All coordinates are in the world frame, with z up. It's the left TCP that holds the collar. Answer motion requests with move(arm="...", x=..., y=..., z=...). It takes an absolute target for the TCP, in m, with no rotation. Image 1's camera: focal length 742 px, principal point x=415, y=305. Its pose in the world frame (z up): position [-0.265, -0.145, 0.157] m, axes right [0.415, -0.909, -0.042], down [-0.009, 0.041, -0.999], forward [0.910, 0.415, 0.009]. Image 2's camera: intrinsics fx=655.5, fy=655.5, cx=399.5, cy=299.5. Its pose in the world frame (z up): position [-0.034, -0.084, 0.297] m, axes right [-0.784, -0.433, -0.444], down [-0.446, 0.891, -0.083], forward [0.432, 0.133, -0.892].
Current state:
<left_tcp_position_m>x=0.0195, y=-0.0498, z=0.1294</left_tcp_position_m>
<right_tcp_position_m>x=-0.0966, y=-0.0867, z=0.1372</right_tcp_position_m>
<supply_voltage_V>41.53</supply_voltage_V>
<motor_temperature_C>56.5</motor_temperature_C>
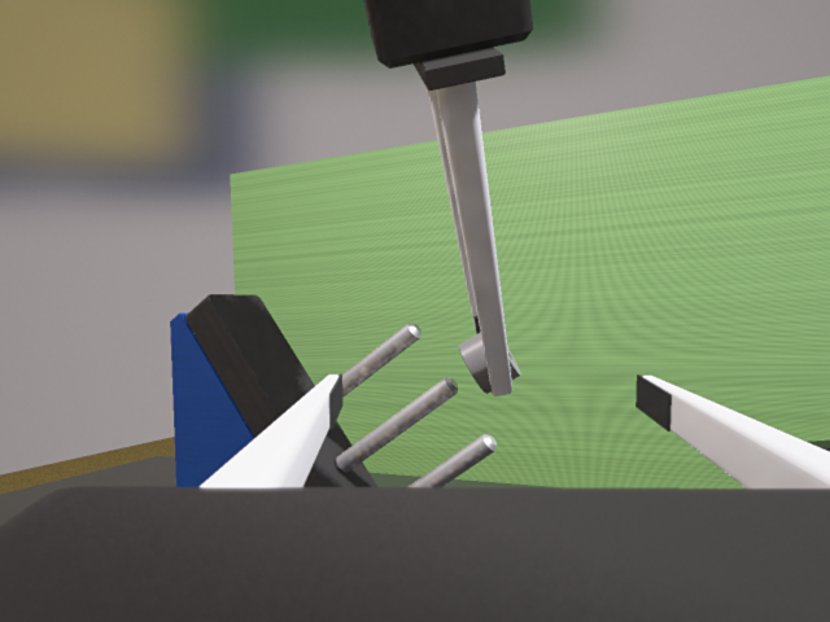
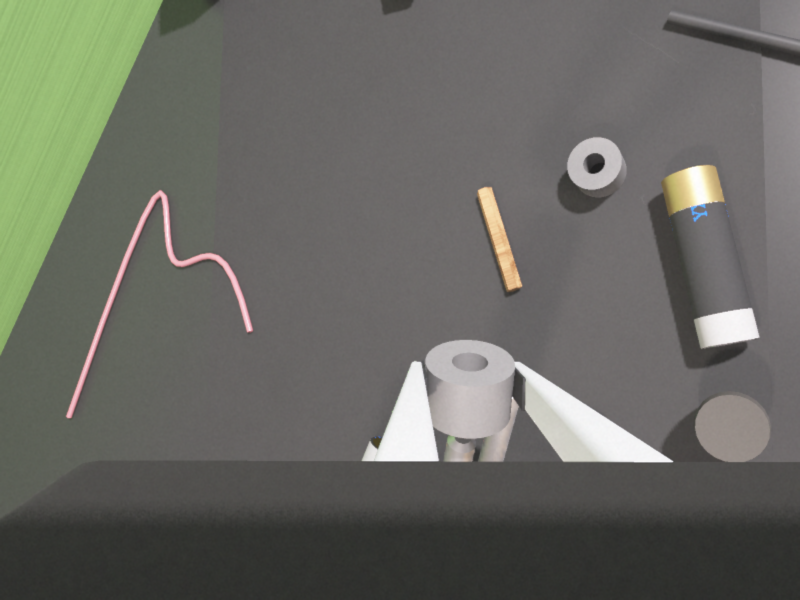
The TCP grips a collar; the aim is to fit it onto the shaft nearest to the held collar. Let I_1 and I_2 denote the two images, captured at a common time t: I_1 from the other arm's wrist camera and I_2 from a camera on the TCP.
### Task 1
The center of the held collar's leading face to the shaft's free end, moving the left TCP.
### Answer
move(arm="left", x=0.0190, y=-0.0419, z=0.1239)
